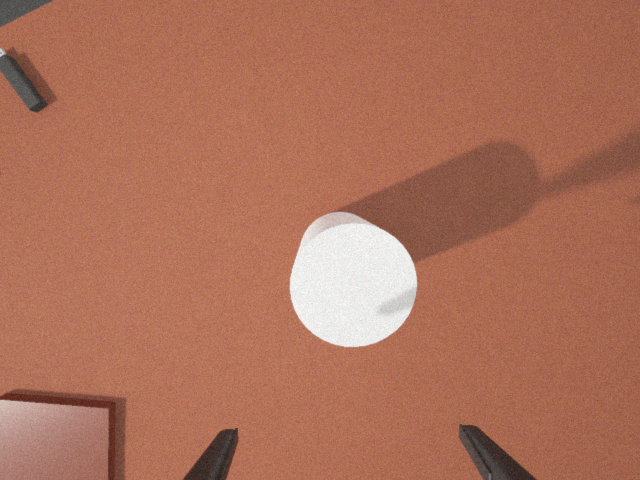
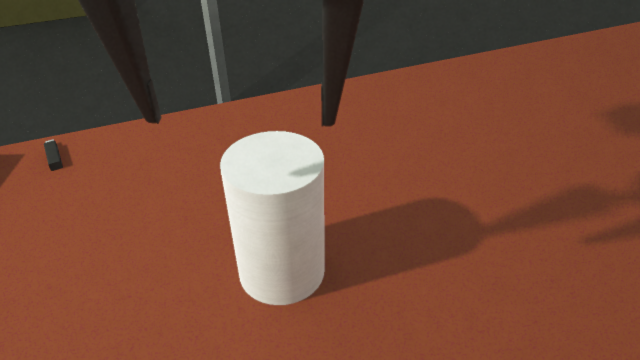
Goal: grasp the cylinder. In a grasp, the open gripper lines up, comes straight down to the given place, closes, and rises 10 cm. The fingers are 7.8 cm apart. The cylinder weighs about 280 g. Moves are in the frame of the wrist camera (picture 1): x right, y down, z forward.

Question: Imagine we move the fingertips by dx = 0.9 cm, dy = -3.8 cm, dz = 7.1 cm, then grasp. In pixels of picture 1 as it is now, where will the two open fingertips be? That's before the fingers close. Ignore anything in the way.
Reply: [284, 293] and [422, 291]

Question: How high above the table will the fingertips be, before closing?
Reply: 7.8 cm

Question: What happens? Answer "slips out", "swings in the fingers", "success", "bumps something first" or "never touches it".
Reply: success

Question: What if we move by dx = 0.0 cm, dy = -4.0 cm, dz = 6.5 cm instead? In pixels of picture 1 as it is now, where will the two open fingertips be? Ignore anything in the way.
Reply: [267, 291] and [409, 289]

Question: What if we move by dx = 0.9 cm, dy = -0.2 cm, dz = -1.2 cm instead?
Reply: [256, 449] and [501, 444]
